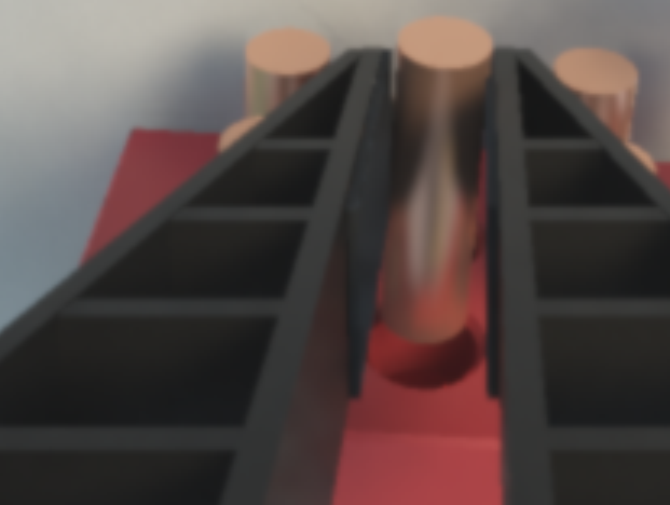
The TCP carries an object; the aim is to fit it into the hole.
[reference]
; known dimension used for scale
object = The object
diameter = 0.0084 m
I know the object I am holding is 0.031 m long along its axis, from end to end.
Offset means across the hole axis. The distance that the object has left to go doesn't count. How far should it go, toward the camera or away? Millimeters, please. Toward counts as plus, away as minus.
+2.0 mm

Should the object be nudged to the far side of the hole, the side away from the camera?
No
